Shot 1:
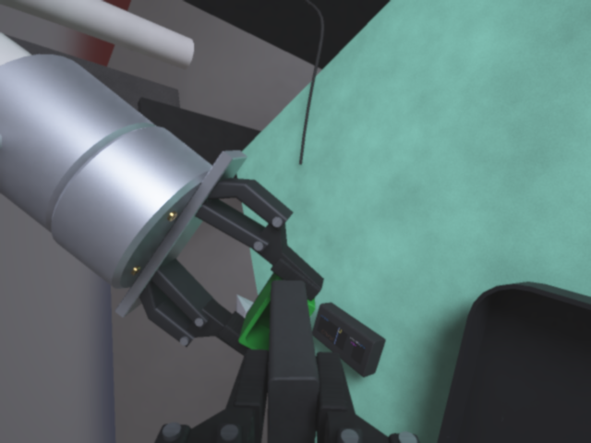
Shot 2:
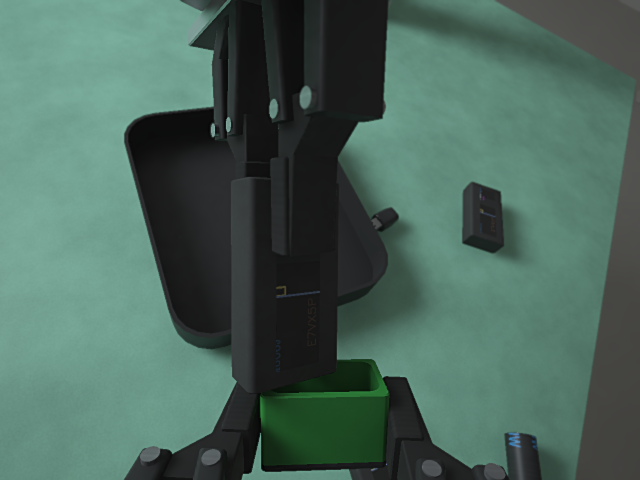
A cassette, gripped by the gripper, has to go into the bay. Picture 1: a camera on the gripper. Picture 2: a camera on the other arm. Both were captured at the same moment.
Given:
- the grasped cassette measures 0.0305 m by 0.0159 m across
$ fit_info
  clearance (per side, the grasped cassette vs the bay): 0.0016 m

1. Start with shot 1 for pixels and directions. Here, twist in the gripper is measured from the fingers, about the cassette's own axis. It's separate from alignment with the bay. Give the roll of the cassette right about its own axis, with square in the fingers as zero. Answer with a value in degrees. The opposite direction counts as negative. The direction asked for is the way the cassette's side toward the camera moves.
0.1

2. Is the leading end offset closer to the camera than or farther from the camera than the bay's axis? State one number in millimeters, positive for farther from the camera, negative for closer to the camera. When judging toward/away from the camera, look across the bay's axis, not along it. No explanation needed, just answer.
-11

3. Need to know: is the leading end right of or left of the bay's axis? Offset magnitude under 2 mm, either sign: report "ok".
Right

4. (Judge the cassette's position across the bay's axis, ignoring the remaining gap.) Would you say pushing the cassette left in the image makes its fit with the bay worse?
No

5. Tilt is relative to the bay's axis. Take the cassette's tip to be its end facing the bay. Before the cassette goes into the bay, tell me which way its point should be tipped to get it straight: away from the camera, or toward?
Away

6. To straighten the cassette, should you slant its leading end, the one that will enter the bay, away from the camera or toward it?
away

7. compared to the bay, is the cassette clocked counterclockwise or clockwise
counterclockwise

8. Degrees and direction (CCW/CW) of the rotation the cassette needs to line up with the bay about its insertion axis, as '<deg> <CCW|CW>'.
29.6 CW

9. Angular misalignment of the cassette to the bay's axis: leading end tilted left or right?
Left

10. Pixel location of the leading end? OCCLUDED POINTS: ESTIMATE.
[287, 307]

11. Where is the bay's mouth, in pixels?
[276, 325]

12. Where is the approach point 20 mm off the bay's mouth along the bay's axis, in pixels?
[272, 352]

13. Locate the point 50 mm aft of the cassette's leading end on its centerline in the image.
[291, 391]

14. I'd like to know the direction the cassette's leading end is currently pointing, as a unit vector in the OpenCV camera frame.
[-0.05, -0.34, 0.94]

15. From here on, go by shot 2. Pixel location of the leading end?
[285, 374]

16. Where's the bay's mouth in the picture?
[323, 375]

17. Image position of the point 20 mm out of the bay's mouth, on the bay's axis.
[324, 315]

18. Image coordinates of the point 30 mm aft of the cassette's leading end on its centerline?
[285, 279]

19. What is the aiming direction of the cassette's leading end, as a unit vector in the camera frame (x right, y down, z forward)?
[-0.01, 1.00, 0.06]

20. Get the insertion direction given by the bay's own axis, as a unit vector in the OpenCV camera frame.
[-0.02, 0.99, 0.15]

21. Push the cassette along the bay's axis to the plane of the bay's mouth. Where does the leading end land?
[285, 377]

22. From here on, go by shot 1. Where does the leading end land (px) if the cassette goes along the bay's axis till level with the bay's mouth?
[287, 306]

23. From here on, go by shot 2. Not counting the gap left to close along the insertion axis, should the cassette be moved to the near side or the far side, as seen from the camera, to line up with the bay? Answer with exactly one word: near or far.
far

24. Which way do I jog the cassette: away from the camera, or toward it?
away
